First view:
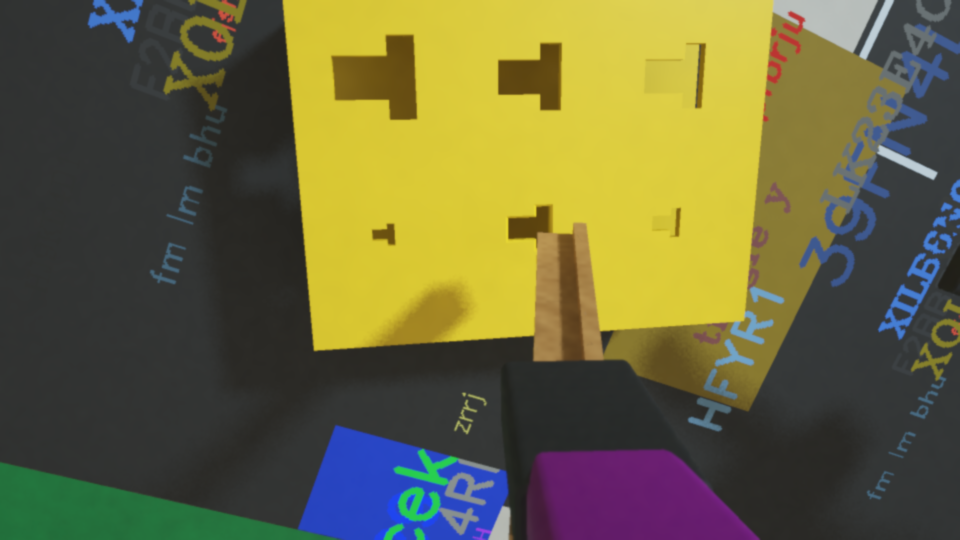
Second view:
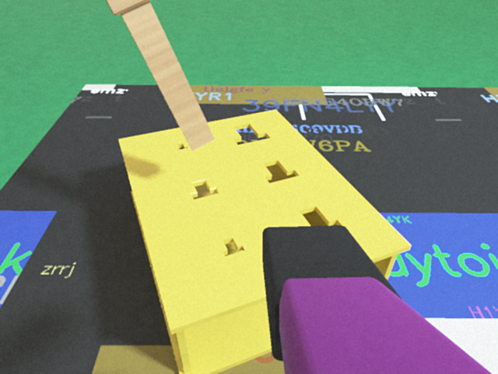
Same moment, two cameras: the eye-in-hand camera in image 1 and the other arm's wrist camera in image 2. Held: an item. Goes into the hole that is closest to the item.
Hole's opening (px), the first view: [529, 228]
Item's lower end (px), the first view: [560, 243]
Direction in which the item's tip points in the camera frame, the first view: [0.10, -0.52, 0.85]
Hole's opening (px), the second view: [202, 188]
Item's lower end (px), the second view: [200, 141]
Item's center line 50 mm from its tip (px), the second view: [148, 37]
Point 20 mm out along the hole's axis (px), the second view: [199, 156]
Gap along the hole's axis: 29 mm
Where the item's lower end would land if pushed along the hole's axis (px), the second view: [204, 189]
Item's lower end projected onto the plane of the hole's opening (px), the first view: [533, 225]
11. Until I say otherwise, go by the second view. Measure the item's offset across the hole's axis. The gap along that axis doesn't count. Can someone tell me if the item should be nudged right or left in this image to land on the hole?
It should be nudged left.
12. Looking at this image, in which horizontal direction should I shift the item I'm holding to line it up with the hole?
To the left.
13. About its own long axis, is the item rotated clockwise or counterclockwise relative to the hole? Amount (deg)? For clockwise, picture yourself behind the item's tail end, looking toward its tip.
0°
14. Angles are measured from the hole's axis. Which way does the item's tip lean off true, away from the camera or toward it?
Toward
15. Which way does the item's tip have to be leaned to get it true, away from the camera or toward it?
Away
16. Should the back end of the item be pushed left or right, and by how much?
Right, 21°
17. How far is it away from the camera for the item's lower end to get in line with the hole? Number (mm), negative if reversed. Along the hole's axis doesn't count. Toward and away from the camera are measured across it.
+1
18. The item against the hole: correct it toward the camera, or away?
away
